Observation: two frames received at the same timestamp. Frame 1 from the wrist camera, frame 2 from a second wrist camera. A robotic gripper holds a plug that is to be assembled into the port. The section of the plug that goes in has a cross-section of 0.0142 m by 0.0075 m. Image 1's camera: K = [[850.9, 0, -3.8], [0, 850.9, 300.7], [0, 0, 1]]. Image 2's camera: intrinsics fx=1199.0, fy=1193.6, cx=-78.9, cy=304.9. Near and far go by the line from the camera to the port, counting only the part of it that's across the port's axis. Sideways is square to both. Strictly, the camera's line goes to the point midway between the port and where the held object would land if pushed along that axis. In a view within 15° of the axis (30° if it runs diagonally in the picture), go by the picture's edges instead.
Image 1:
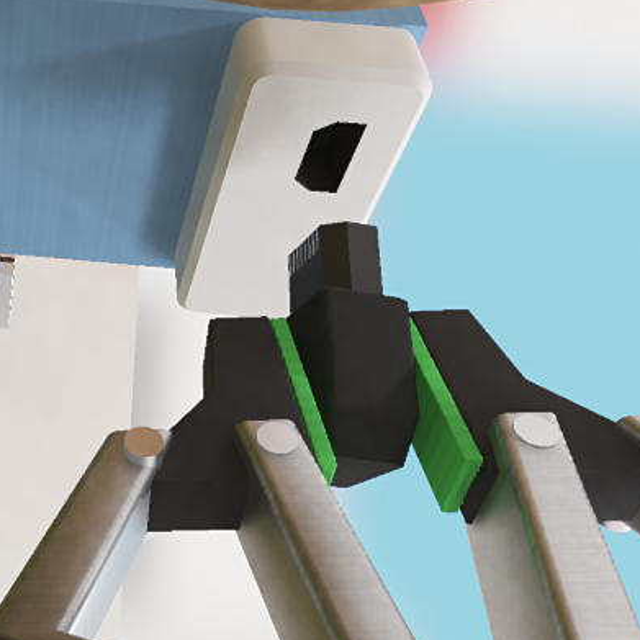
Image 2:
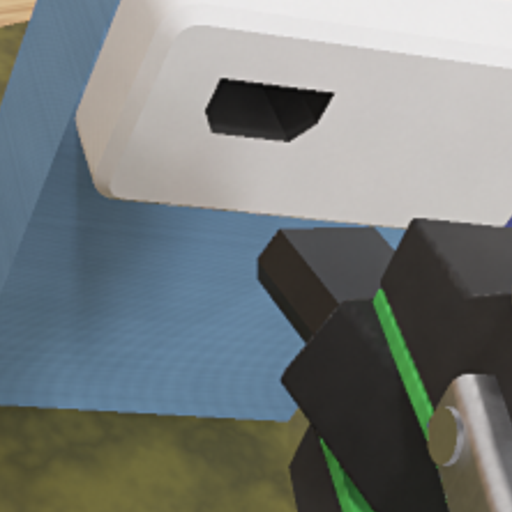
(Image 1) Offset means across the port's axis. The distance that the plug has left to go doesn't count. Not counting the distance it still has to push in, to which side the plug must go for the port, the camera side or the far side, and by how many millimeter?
To the far side, 1 mm.
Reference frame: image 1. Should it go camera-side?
No.
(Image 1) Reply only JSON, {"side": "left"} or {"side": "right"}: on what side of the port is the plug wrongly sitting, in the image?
{"side": "left"}
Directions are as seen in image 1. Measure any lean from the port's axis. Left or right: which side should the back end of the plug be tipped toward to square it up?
Right
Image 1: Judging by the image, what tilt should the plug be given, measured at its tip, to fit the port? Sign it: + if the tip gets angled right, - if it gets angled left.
-8°
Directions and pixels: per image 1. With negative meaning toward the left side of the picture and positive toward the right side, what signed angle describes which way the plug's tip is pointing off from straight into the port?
+8°
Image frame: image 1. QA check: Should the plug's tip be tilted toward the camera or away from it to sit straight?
The tip should be tilted 15° away from the camera.
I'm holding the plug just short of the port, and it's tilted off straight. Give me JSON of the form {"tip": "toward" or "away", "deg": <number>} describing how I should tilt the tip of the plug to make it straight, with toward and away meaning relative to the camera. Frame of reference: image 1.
{"tip": "away", "deg": 15}
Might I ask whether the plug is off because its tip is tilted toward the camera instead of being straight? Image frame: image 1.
Yes
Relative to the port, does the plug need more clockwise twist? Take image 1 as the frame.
No.
